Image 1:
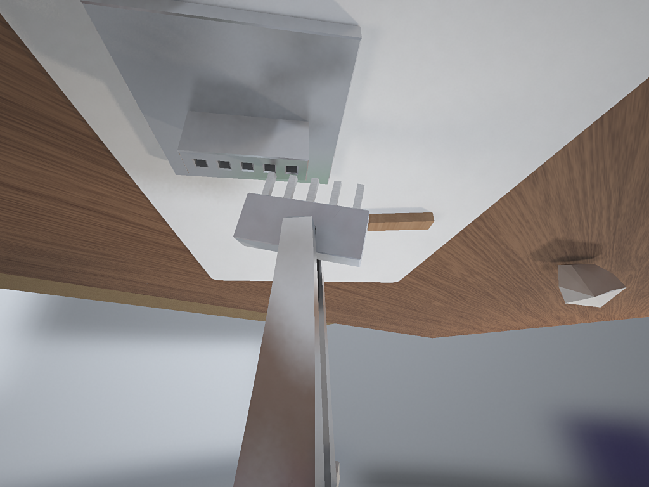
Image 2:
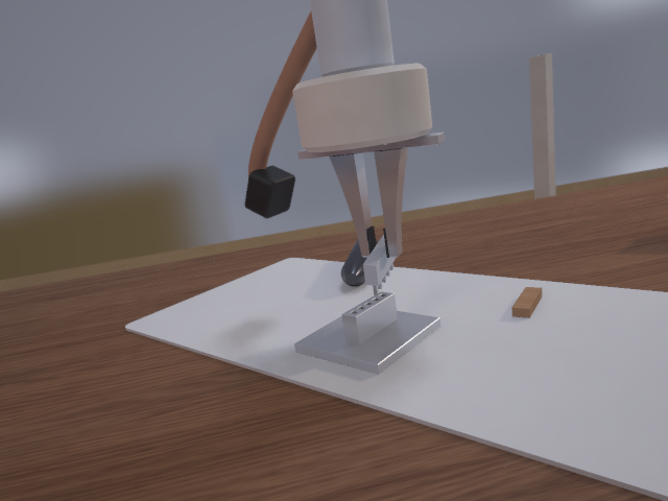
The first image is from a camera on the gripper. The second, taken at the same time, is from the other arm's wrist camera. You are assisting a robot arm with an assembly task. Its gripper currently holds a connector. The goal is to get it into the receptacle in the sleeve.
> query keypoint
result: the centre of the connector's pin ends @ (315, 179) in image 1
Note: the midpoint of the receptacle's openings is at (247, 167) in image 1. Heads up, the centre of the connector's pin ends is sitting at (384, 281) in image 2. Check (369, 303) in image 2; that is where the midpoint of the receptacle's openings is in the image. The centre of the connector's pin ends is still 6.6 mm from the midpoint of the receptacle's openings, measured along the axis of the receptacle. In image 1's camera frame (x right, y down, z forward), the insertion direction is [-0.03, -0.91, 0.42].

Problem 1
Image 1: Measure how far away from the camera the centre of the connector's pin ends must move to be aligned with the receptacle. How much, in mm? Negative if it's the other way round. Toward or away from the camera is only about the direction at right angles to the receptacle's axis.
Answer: 4.8
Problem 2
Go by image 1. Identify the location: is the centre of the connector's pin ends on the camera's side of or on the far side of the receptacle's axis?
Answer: Camera's side
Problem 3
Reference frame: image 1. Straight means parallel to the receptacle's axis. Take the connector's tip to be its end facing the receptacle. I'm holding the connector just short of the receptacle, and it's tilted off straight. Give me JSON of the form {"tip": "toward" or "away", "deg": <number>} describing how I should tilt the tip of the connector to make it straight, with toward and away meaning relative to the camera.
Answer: {"tip": "away", "deg": 10}
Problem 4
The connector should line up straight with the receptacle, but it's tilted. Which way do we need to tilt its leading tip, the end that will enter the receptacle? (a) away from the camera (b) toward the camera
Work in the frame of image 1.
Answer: a
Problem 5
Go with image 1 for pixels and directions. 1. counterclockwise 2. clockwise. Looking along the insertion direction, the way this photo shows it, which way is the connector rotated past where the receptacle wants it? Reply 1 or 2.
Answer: 1
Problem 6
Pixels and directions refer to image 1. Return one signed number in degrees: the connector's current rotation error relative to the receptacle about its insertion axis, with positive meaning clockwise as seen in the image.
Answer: -13
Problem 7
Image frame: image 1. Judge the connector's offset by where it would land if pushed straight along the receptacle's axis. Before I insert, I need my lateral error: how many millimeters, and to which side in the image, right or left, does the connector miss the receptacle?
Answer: 24.2 mm, right
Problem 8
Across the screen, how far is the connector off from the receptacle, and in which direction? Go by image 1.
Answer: 24.2 mm to the right
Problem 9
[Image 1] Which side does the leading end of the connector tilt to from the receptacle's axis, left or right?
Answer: Right
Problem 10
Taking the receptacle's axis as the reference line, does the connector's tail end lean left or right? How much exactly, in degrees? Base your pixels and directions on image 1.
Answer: 12° left
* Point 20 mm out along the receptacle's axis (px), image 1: (241, 215)
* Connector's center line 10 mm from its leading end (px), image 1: (309, 205)
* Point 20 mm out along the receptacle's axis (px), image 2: (365, 274)
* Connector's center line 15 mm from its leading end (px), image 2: (382, 263)
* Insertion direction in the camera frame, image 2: [0.13, 0.96, 0.25]
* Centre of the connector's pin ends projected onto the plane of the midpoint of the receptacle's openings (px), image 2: (385, 290)
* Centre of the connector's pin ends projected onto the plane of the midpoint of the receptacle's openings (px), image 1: (315, 165)
